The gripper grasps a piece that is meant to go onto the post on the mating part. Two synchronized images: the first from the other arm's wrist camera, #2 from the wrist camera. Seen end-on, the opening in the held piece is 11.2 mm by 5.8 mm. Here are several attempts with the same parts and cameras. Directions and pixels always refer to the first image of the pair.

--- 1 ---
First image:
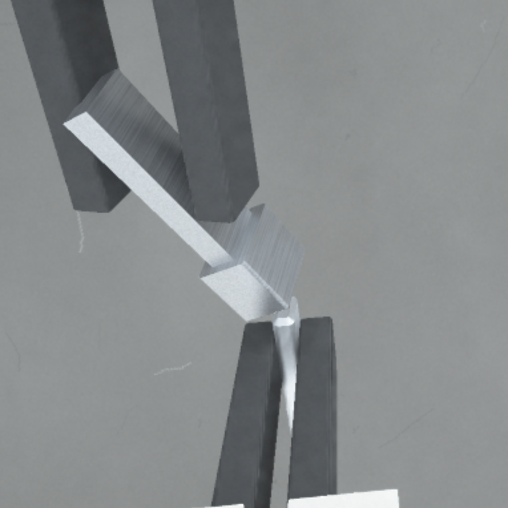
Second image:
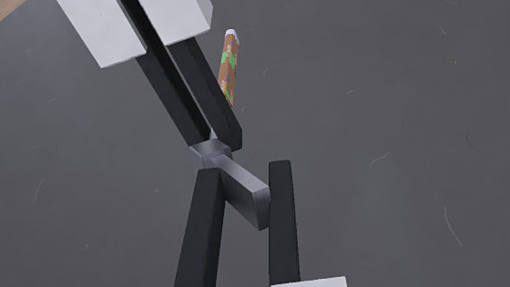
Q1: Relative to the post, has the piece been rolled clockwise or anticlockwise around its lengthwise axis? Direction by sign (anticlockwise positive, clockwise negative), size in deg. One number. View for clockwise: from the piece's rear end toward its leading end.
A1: -13
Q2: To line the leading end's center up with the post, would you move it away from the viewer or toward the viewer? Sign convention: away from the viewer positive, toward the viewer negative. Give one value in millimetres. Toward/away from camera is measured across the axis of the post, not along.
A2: 6
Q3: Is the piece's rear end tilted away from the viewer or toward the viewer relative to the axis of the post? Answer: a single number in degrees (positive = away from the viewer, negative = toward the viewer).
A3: -1
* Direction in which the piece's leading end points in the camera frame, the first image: [0.49, 0.66, 0.57]

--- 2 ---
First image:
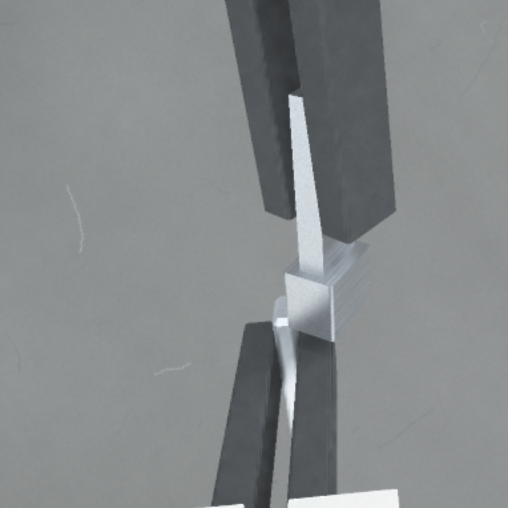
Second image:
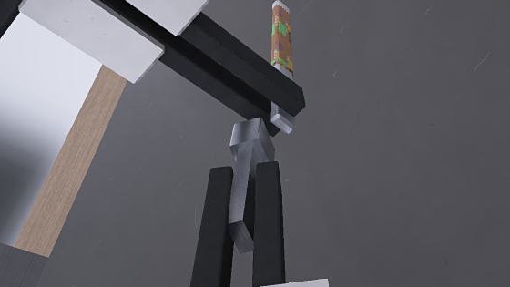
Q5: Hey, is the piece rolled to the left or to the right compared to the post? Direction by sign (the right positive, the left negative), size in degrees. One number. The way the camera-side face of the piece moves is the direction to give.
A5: -28
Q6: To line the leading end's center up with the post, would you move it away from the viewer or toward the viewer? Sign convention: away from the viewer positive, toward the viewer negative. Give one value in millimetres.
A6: 7
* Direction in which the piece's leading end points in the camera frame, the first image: [-0.03, 0.85, 0.53]

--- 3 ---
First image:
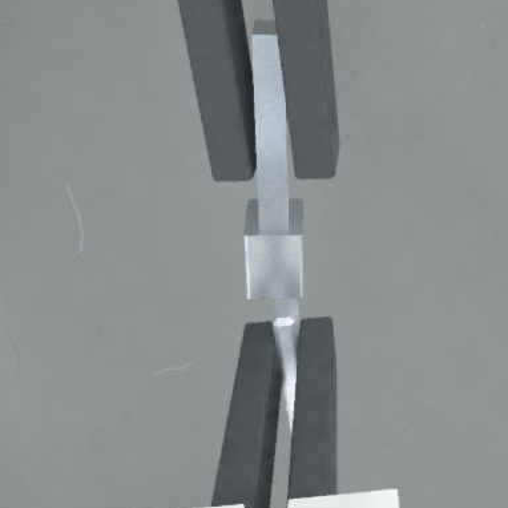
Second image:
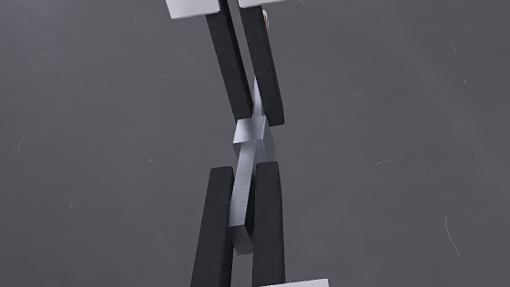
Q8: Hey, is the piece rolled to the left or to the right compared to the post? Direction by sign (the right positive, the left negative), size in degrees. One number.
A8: 4
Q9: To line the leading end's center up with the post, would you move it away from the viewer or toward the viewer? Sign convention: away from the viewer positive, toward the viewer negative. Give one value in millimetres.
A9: 5
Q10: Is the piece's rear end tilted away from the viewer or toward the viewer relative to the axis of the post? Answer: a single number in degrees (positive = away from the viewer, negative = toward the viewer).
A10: 5
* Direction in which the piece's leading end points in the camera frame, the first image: [-0.06, 0.89, 0.44]

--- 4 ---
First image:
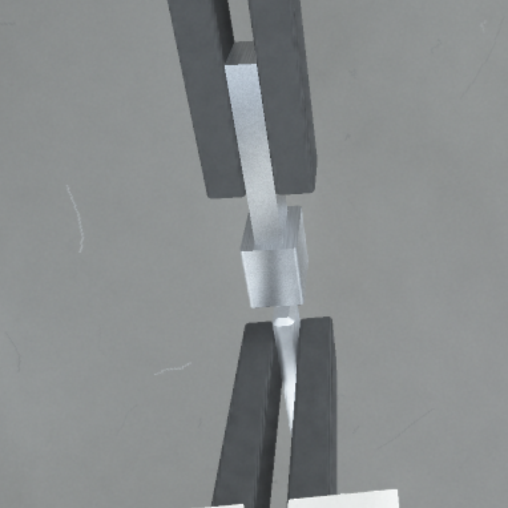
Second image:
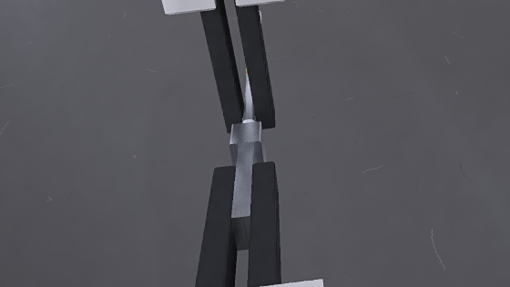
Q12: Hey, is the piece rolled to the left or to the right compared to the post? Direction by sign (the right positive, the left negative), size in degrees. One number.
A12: 0
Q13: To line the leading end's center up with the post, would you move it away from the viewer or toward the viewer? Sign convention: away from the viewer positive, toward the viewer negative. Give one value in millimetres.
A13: 0
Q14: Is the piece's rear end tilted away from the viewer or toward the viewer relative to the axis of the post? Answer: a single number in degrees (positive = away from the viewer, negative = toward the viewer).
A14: 0
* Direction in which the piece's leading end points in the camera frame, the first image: [0.03, 0.84, 0.53]
